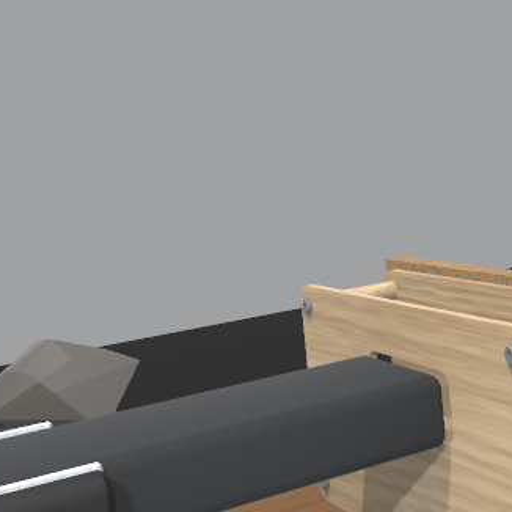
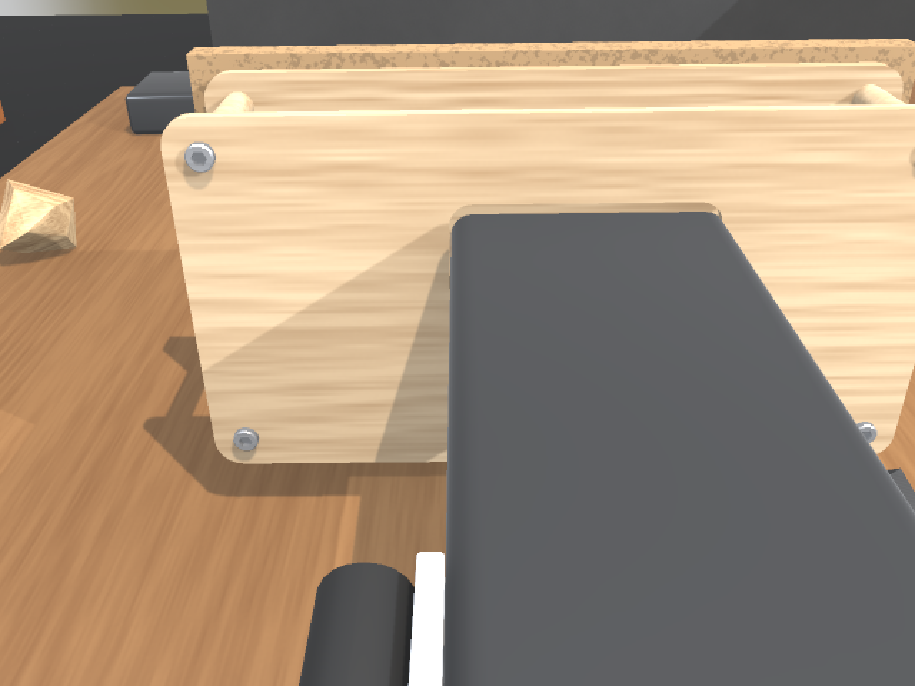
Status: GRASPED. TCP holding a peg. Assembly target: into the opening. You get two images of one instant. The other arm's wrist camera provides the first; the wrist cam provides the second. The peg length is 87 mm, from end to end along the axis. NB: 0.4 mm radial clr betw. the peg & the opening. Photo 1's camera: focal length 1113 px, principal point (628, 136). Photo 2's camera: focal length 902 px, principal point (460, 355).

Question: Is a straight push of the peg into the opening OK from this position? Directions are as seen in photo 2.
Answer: Yes. It's lined up and straight, so guide it straight in.
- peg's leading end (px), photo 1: (404, 397)
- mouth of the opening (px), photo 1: (408, 395)
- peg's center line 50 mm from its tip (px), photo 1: (185, 454)
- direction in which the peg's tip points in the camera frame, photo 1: [0.78, -0.09, 0.62]
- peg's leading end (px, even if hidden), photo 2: (584, 261)
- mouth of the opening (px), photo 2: (583, 256)
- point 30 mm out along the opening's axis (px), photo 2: (612, 360)
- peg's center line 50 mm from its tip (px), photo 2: (644, 469)
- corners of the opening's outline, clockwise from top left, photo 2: (448, 204), (725, 201), (710, 305), (450, 308)
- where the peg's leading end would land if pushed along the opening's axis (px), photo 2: (583, 257)
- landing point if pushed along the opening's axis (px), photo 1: (408, 396)
